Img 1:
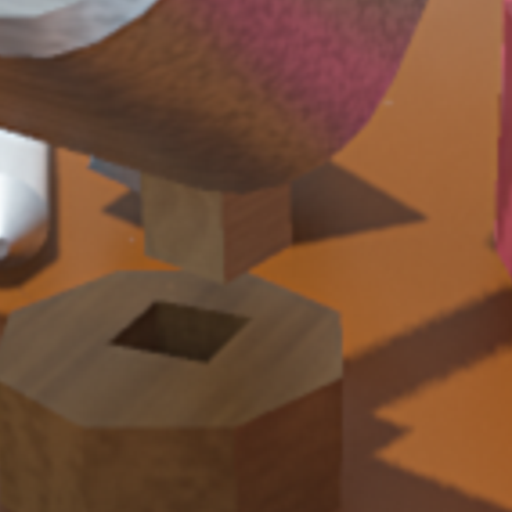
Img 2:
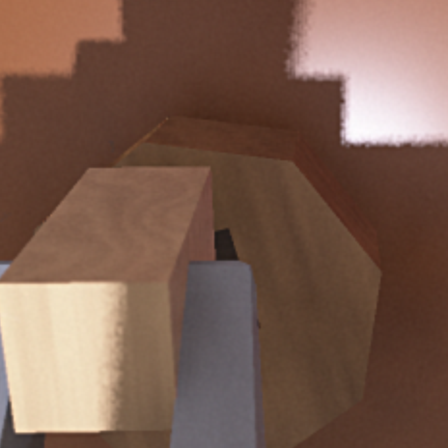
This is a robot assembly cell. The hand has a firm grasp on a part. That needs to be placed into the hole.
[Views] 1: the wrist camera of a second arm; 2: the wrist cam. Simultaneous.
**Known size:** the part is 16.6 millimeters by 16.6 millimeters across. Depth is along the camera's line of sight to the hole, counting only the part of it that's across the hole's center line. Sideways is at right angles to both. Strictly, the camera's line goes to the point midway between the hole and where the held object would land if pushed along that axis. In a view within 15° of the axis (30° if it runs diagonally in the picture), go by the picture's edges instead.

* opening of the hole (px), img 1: (180,330)
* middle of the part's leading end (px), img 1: (218,250)
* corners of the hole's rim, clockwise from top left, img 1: (106,343), (156,299), (252,317), (206,363)
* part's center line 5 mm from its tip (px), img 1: (217,222)
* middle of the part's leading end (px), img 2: (154,224)
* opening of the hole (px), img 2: (192,292)
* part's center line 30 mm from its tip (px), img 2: (109,317)
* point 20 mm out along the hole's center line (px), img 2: (168,347)
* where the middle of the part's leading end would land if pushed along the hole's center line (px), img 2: (164,208)
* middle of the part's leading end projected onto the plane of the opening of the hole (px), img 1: (219,295)

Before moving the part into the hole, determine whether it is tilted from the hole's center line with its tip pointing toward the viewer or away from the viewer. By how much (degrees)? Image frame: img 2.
toward, 2°

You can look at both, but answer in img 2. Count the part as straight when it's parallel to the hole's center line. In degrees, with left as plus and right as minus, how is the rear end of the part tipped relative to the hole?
-3°

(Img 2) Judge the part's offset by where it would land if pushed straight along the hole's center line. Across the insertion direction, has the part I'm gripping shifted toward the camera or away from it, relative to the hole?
It has shifted toward the camera.

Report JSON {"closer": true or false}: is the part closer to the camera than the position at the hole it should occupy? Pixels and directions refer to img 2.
{"closer": true}

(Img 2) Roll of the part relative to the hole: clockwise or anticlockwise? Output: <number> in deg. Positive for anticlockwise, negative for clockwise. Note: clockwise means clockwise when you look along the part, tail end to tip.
-15

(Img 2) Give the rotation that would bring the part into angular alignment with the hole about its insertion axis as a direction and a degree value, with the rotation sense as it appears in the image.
anticlockwise 15 deg
